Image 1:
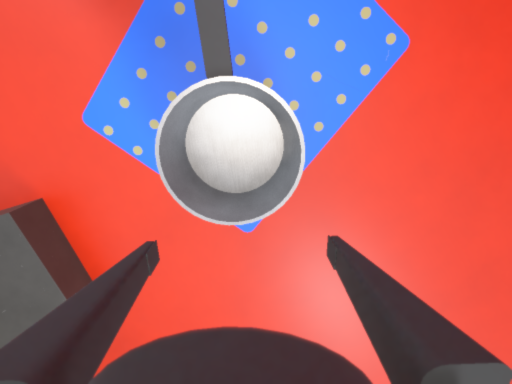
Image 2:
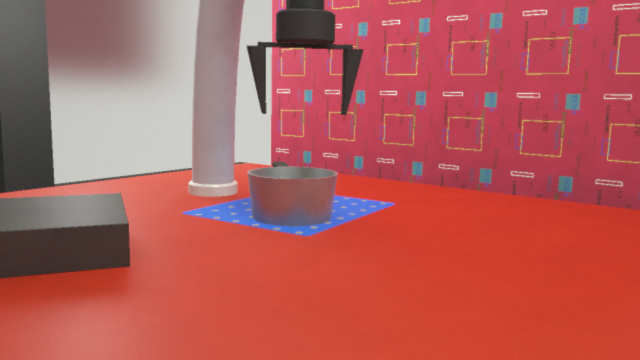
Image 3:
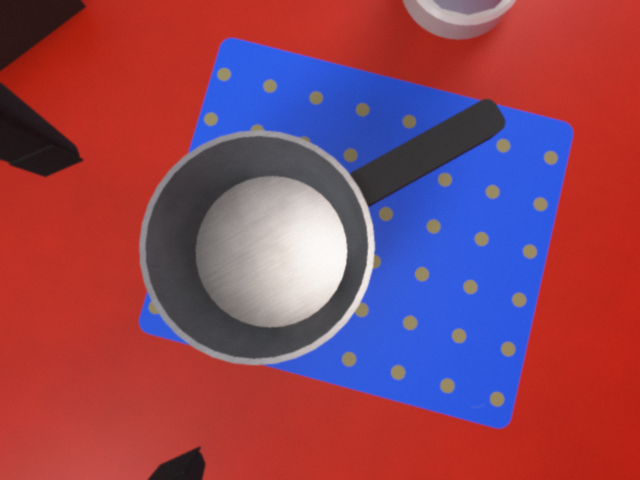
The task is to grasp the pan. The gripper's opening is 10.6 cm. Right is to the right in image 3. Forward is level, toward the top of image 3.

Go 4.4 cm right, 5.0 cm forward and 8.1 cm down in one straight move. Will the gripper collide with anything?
No.
